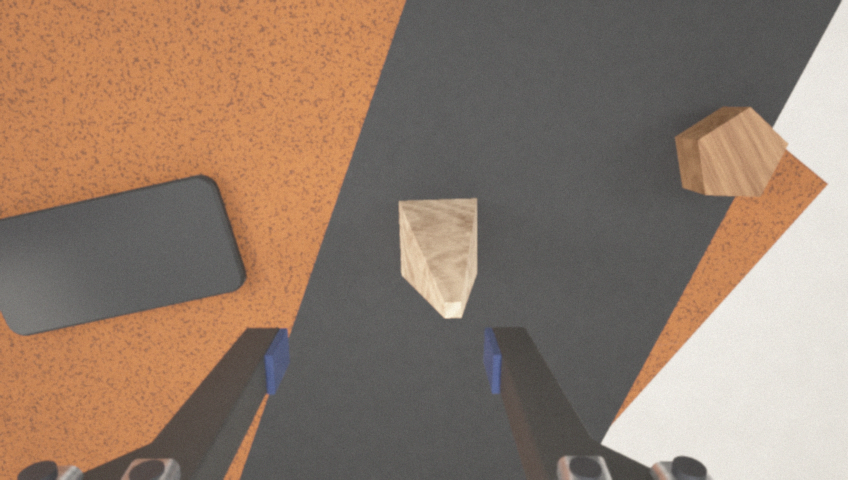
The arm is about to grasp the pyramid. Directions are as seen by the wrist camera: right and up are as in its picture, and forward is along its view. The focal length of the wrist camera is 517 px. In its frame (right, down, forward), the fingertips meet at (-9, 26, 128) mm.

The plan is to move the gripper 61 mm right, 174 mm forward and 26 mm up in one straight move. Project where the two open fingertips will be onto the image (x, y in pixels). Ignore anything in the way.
(472, 239) and (554, 239)

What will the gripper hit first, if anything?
The pyramid
